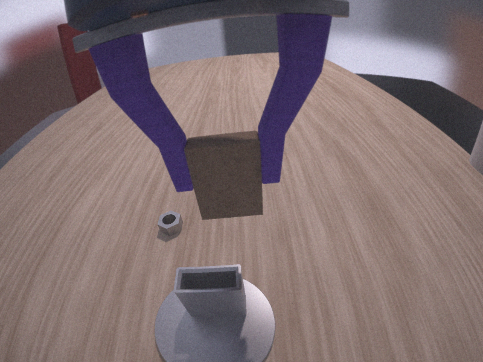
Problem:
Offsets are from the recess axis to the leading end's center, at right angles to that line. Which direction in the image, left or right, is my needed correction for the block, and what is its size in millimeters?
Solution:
Left, 20 mm

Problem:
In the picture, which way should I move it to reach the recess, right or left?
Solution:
left

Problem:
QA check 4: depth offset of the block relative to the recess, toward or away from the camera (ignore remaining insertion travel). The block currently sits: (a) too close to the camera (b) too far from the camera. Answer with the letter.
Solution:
b
